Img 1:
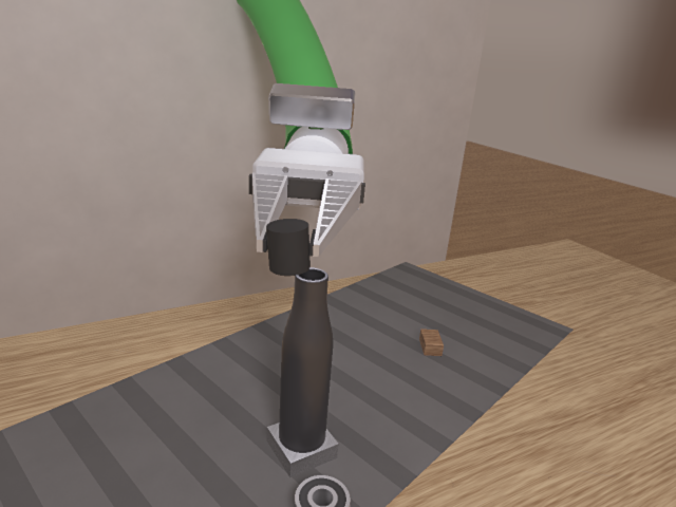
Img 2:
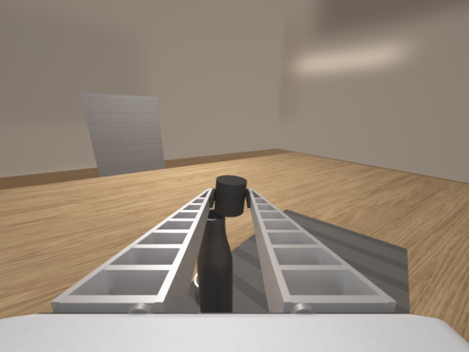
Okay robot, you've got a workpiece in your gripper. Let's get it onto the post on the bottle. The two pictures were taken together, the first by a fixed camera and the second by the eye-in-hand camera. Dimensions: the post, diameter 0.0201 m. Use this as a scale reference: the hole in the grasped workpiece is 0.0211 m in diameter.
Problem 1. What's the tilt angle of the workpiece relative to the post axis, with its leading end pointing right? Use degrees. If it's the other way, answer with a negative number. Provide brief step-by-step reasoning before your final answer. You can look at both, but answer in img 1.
Leading end at [289, 267]
20 mm back along its center line: [288, 235]
If it were straight, that would be at [291, 235]
The difference has a component of 3.1 px left
At about 1.75 px/mm, that's 3.1 / 1.75 = 1.8 mm
Its rear end leans asin(1.8 / 20) = 5° that way, so its leading end points right
Answer: 5

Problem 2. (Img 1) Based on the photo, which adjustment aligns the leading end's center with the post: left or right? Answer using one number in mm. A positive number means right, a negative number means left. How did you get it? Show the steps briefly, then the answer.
Leading end at [289, 267], post at [311, 274]
Gap along the axis ≈ 3.6 mm
Pushed straight on, it lands at [289, 272]
Its miss has a component of 22.1 px left
Scale that way ≈ 1.69 px/mm
Offset = 22.1 / 1.69 = 13.1 mm
Answer: 13.1
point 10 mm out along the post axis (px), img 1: [312, 259]
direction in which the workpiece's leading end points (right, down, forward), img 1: [0.02, 0.92, 0.39]
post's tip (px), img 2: [213, 214]
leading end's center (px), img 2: [228, 210]
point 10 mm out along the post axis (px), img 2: [212, 203]
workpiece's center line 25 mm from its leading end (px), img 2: [231, 181]
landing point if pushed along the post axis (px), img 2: [228, 213]
